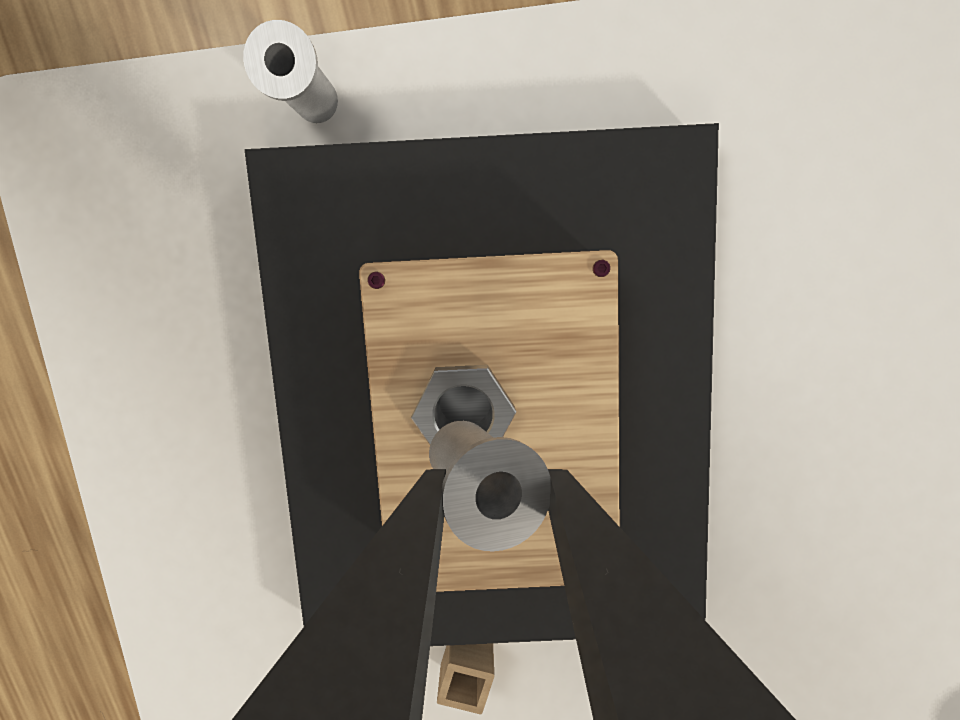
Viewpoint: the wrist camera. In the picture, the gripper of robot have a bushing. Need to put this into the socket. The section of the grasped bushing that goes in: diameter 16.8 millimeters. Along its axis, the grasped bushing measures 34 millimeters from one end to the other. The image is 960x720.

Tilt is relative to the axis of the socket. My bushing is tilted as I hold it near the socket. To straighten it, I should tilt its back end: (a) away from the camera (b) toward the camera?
a
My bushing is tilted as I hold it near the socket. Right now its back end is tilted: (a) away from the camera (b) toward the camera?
b
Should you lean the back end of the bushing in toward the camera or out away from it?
away
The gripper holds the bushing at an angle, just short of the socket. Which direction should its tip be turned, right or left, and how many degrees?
Right, 15 degrees
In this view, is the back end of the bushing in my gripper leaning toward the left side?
No
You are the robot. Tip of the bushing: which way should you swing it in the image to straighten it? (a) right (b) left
a
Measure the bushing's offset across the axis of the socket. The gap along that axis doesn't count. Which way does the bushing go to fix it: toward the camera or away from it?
Toward the camera, 3 mm.
